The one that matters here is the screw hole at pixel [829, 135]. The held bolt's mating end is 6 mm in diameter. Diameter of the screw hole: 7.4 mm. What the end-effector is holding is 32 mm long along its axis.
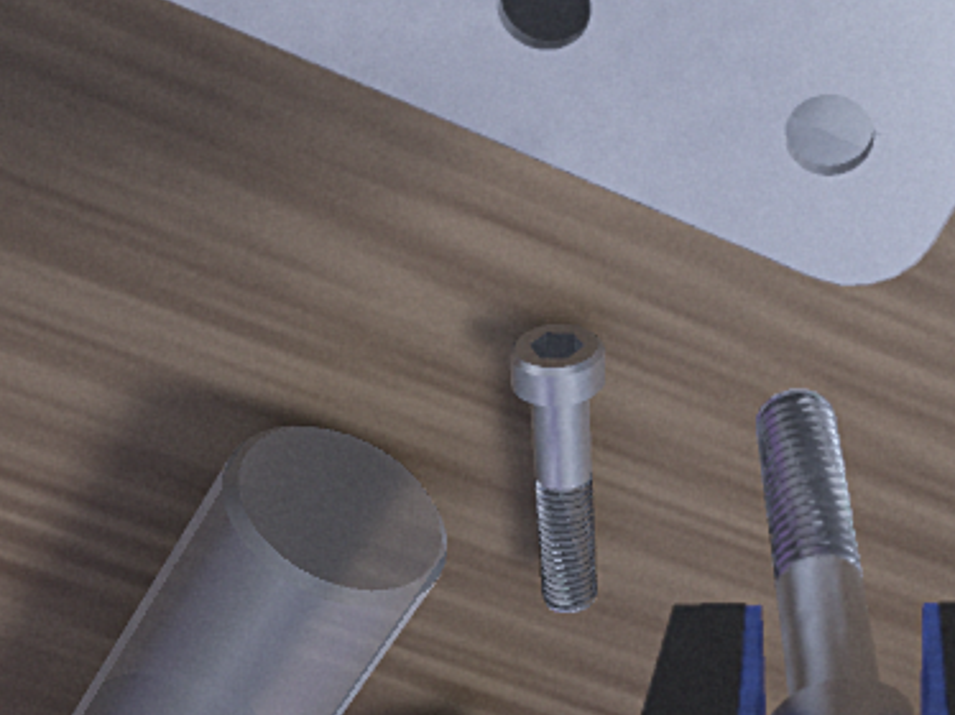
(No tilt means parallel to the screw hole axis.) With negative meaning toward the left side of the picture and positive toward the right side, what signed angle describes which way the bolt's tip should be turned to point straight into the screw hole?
+6°
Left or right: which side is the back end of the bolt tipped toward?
Right
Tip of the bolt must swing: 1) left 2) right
2
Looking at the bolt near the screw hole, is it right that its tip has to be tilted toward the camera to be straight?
No
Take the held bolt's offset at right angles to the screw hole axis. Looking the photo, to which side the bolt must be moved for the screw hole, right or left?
Right
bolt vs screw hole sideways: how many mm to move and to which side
3 mm, right
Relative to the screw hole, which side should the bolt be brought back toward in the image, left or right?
Right
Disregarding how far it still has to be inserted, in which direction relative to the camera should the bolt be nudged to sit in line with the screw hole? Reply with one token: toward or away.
toward
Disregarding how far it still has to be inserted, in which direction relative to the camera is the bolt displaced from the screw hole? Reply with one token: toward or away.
away
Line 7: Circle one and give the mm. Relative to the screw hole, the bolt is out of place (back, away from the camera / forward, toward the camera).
Back, away from the camera, 13 mm
